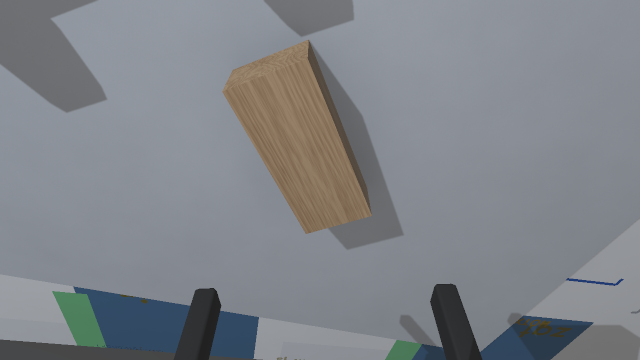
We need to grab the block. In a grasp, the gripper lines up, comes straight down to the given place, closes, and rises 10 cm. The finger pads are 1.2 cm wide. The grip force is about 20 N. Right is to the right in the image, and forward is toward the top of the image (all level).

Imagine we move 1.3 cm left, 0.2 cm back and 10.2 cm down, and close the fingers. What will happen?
It's held firmly, and lifts cleanly.
